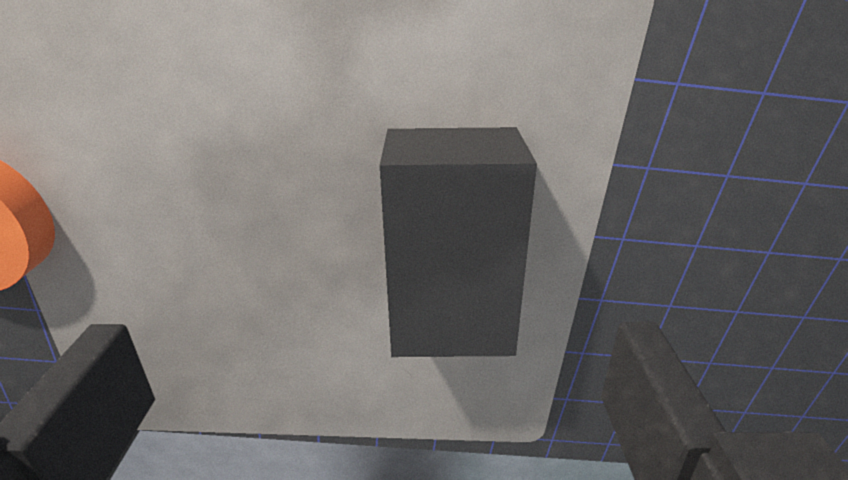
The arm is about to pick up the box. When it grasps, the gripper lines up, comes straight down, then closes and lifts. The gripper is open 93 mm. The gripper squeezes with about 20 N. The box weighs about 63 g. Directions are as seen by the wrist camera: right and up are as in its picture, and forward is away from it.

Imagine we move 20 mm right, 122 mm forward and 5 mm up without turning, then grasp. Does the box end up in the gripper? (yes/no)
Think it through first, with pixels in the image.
Open fingertips: [344, 284] and [550, 283]
Their height above the table: 35 mm
Way in: clear.
The fingers overlap it by 11 mm from their tips.
Width at the pads: 57 mm
Once gripped, the pads press on it head-on.
Weight: about 63 g
Center of mass: [452, 244], 14 mm horizontally from the middle of where it's gripped
The pads can hold that.
Answer: yes
